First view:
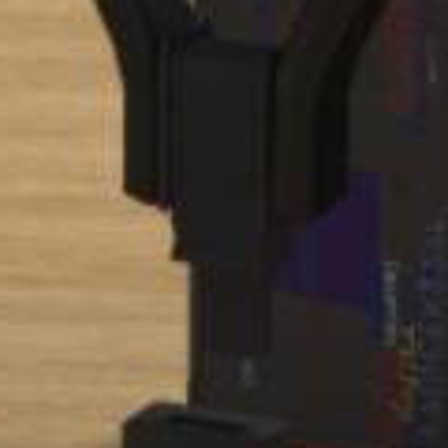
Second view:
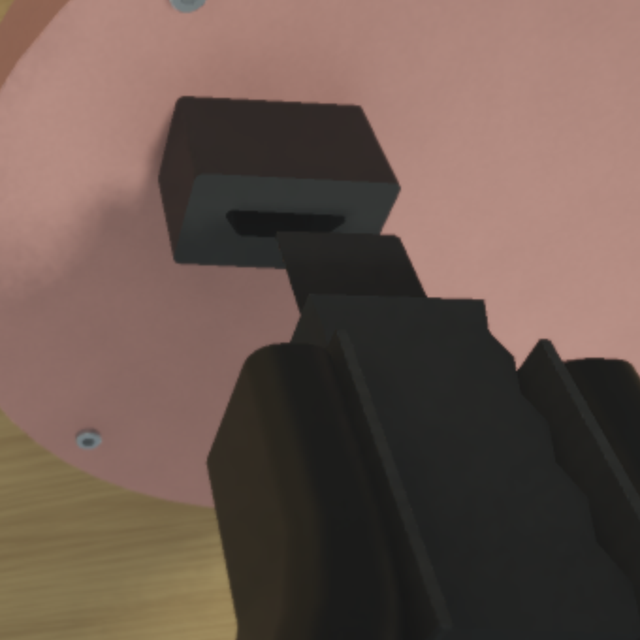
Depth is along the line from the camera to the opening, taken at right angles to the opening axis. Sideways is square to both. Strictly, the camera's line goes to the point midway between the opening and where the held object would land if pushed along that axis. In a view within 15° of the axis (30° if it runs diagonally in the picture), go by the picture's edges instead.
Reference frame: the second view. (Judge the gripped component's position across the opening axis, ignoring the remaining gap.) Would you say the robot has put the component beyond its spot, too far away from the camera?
No
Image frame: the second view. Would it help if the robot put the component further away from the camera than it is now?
Yes
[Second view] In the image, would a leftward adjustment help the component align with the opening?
Yes
